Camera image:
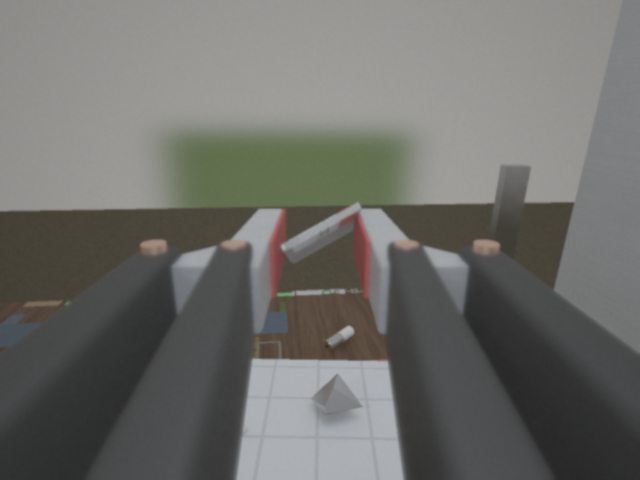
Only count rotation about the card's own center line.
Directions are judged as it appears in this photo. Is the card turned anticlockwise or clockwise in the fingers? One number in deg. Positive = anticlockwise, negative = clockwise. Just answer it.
30
